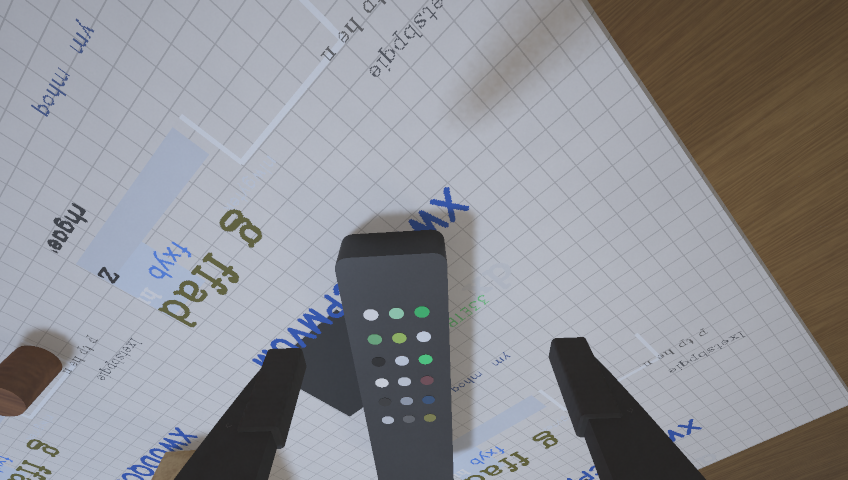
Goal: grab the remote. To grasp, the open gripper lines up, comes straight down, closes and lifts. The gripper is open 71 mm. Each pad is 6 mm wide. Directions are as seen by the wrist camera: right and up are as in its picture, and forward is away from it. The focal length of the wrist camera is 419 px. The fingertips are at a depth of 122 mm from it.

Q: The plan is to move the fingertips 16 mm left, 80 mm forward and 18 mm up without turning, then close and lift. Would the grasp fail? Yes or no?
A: No

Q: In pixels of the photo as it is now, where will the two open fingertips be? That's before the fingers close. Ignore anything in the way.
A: (318, 273) and (465, 268)

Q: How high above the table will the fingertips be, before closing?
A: 5 mm
